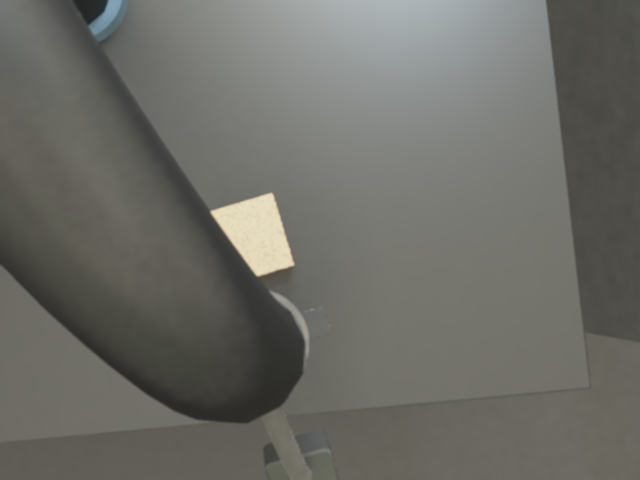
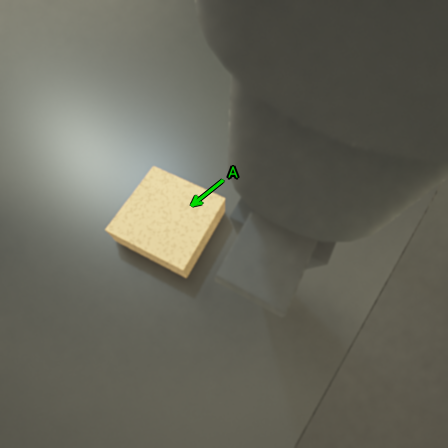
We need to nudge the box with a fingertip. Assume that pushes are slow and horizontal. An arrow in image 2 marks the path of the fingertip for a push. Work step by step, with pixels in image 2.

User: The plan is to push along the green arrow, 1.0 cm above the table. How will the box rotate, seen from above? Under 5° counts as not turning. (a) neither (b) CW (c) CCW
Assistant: Center of mass: (169, 220)
Path: (222, 180) to (192, 204)
Looking along the push, its line passes 0.2 cm left of the center of mass.
That leaves almost no lever to turn it.
Answer: a
